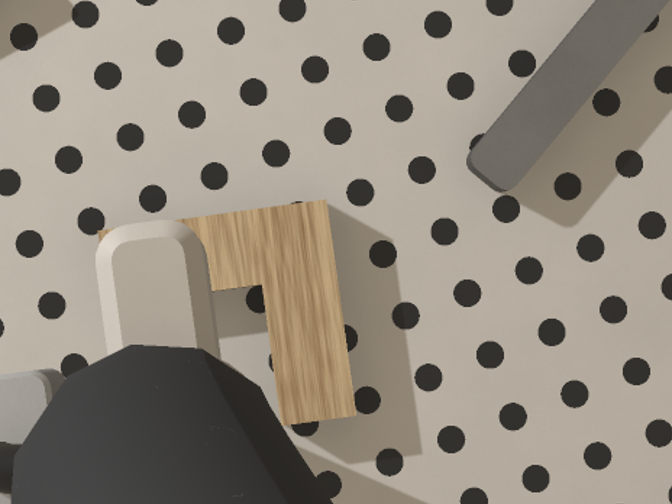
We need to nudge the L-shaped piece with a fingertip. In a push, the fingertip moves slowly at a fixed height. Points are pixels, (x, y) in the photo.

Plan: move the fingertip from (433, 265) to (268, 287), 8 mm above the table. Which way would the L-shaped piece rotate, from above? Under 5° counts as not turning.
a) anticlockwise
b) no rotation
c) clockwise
b
